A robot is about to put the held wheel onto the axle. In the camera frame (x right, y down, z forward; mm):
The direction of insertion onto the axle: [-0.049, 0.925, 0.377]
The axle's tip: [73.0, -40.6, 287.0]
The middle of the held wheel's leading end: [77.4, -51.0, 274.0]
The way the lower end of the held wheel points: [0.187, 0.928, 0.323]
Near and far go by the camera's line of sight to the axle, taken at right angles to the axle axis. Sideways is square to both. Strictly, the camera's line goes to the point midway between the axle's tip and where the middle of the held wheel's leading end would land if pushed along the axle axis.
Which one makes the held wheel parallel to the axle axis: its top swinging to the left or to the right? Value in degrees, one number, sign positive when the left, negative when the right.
-14

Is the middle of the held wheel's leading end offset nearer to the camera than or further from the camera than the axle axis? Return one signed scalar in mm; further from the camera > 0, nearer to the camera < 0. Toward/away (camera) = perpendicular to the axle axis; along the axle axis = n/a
-7

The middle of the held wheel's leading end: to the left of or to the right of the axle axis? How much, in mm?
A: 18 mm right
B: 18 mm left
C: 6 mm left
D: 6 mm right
D
